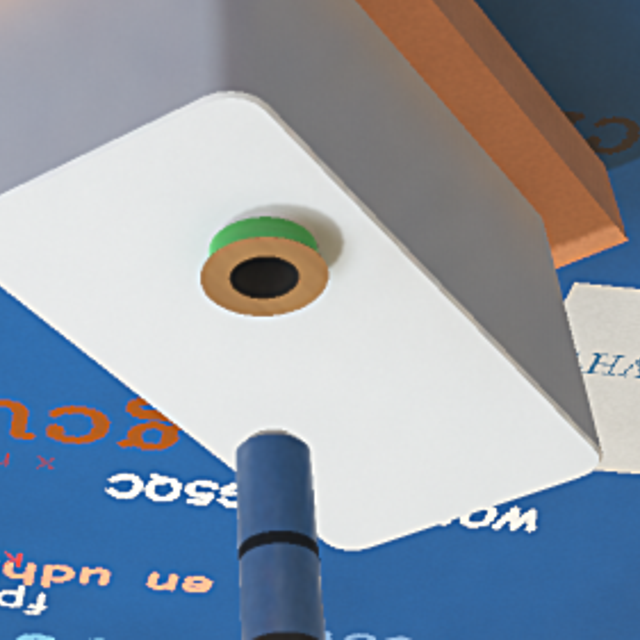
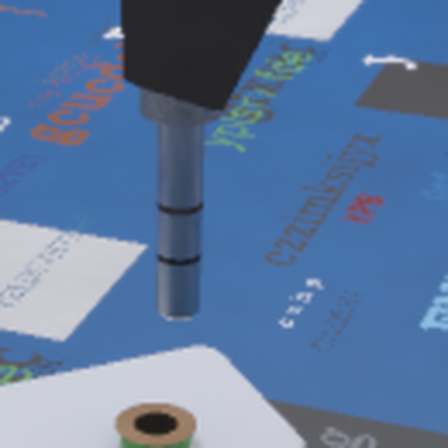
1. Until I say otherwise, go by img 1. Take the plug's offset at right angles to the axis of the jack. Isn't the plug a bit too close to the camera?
Yes
